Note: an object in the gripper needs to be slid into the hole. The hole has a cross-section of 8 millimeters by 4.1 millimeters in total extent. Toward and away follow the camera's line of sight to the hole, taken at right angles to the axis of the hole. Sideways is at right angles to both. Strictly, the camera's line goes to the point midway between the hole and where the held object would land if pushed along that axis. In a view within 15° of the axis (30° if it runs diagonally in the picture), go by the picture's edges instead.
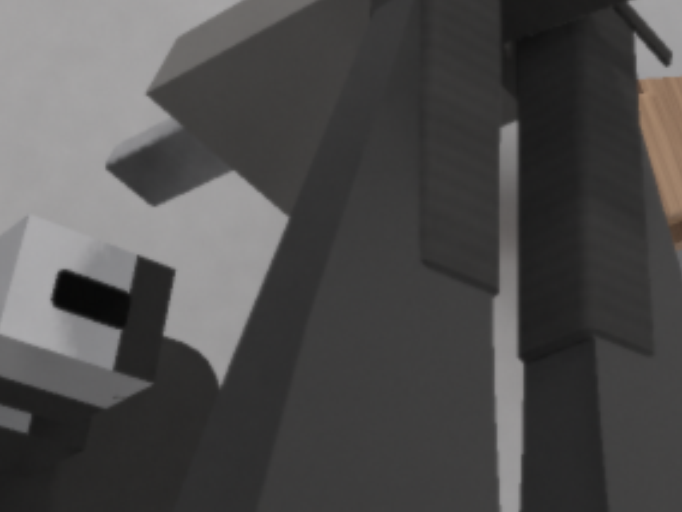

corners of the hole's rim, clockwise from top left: (58, 266), (132, 293), (124, 331), (48, 305)

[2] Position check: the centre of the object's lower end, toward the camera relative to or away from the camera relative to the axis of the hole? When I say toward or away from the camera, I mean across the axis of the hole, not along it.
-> away

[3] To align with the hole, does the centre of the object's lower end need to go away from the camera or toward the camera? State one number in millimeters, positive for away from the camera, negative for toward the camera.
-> -10.6
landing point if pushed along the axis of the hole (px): (126, 182)

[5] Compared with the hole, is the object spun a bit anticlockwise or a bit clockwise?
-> clockwise

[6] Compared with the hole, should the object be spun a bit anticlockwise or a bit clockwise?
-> anticlockwise
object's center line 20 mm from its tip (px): (263, 113)

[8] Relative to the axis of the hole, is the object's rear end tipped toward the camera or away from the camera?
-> away

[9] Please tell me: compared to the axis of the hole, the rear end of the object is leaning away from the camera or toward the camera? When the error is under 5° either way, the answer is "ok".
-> ok
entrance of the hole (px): (92, 299)

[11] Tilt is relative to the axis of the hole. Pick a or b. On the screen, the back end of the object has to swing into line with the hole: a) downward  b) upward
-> b

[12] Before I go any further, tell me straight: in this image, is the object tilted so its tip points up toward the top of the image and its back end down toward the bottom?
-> Yes
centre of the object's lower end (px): (134, 176)

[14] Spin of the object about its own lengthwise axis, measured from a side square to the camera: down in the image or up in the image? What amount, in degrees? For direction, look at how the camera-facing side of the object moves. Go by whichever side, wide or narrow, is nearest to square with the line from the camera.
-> 29° down
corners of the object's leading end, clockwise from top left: (115, 144), (166, 186), (154, 209), (102, 166)
